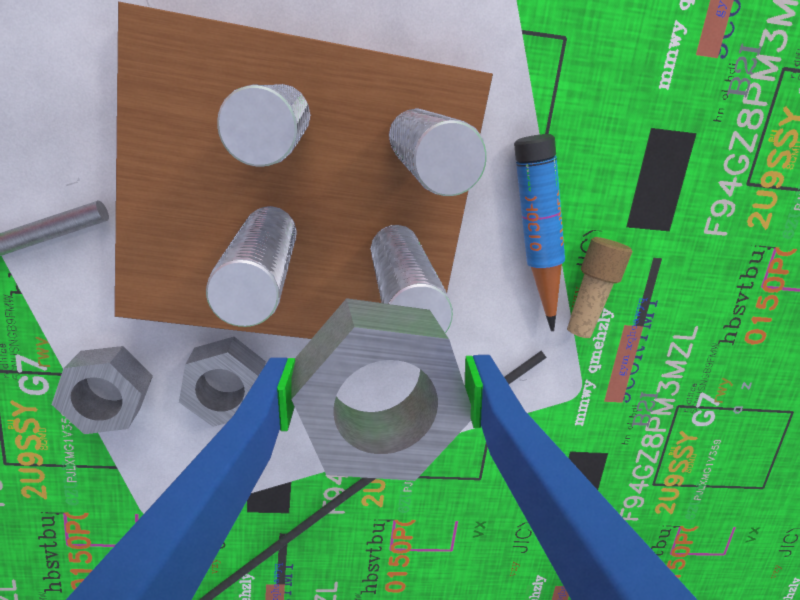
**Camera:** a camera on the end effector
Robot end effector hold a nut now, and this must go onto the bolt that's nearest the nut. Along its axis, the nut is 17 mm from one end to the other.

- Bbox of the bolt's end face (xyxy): [387, 286, 451, 345]
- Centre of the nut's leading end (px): (374, 370)
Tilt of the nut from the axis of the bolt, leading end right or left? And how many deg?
4 degrees left
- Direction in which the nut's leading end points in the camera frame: [-0.17, -0.32, 0.93]
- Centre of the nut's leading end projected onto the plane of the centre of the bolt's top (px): (367, 313)
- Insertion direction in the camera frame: [-0.10, -0.34, 0.93]
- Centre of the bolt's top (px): (419, 316)
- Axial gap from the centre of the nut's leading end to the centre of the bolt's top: 34.4 mm
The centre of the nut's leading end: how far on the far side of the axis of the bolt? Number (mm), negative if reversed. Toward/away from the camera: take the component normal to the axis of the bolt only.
-4.8
